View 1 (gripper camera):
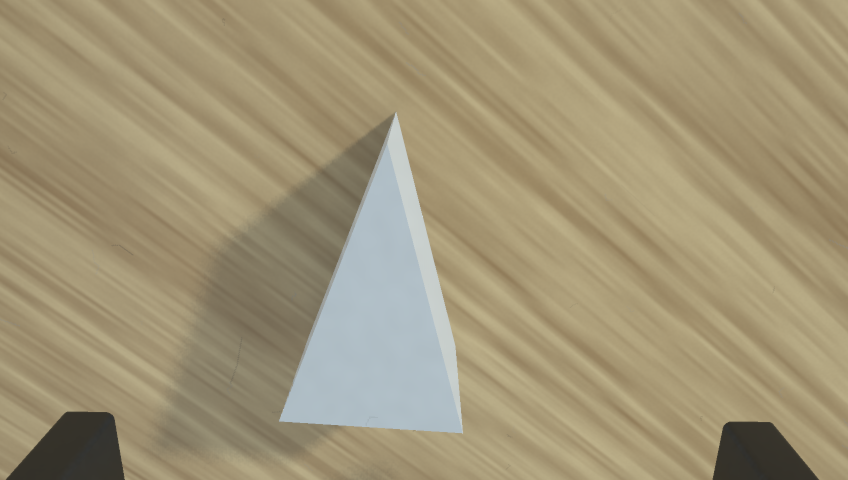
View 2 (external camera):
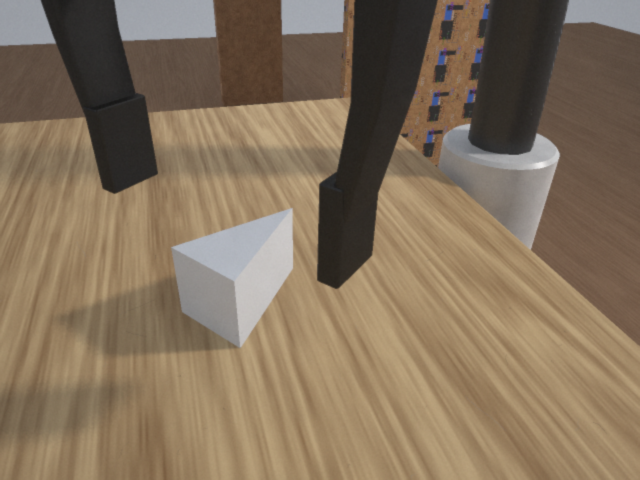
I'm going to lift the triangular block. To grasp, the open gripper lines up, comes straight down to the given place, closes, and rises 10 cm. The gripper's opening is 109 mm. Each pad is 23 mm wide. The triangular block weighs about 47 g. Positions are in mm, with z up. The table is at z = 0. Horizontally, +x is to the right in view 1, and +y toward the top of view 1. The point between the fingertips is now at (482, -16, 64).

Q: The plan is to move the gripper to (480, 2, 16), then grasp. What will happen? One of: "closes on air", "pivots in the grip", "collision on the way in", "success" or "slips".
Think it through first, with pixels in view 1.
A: Open fingertips: (192, 278) and (636, 285)
Their height above the table: 16 mm
Way in: clear.
The fingers overlap it by 24 mm from their tips.
Width at the pads: 31 mm
Once gripped, the pads press on it about 20° from head-on.
Weight: about 47 g
Center of mass: (381, 302), 3 mm horizontally from the middle of where it's gripped
The pads can hold that.
Answer: success

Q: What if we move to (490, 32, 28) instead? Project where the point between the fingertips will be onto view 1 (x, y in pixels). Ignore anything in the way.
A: (457, 175)

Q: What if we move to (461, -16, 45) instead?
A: (323, 414)

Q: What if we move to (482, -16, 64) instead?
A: (418, 475)

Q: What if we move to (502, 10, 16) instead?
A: (504, 251)
